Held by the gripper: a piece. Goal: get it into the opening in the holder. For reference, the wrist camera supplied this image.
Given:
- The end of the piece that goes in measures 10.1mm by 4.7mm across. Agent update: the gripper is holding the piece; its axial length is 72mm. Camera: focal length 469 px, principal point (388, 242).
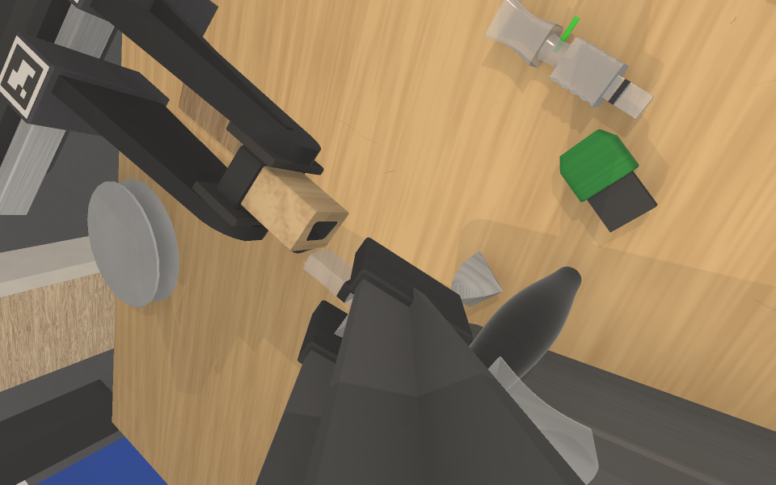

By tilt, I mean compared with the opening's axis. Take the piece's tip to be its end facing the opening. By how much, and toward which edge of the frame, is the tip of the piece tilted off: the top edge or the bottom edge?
3° toward the bottom edge

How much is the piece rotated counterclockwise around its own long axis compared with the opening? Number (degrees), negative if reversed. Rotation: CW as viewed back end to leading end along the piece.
1

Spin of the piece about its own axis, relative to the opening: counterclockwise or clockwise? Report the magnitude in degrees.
Counterclockwise, 1°

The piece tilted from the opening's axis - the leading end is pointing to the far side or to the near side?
Near side

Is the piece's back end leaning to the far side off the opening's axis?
Yes

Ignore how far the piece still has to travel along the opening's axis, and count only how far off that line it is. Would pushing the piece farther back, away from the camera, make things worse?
Yes

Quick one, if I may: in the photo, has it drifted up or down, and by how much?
Down, 6 mm

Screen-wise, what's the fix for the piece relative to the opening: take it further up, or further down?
Take it further up on the screen.
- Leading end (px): (315, 258)
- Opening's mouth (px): (321, 230)
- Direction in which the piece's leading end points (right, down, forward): [-0.77, -0.61, 0.18]
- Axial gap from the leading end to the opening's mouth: 3 mm
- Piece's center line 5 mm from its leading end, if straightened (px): (329, 271)
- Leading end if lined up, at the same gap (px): (329, 237)
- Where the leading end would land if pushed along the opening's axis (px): (307, 251)
